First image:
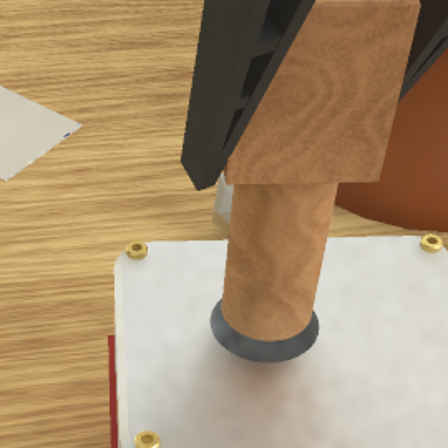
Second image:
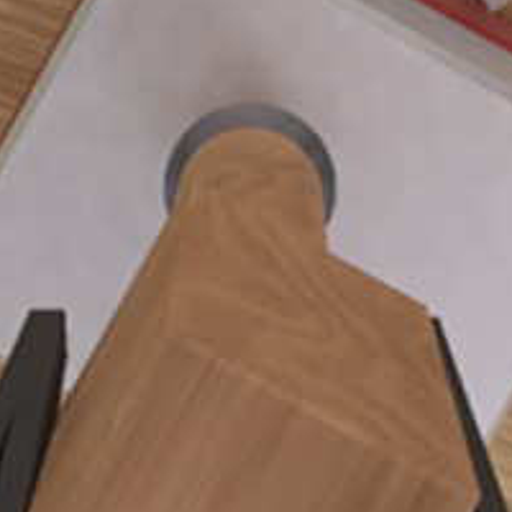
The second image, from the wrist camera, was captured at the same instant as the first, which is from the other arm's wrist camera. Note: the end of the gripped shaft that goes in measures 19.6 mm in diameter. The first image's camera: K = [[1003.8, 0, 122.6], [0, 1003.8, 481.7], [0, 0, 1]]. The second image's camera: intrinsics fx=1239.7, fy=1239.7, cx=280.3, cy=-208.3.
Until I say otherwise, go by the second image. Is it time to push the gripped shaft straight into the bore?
Yes. It's lined up and straight, so guide it straight in.
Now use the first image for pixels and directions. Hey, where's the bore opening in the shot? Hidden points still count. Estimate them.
[264, 323]
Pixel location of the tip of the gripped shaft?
[266, 308]
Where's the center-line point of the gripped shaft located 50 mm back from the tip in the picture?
[297, 101]
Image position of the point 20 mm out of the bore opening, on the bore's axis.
[275, 252]
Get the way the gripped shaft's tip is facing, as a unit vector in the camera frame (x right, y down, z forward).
[0.01, 0.59, 0.80]
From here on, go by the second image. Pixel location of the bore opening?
[250, 188]
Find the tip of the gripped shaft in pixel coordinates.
[249, 200]
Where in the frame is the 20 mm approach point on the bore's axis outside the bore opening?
[247, 246]
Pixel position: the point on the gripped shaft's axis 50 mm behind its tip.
[241, 394]
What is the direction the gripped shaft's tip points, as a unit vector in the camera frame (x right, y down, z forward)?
[-0.01, -0.04, 1.00]
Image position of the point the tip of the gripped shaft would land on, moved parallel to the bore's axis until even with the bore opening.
[250, 188]
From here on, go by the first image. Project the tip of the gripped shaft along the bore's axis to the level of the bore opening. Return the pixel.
[264, 323]
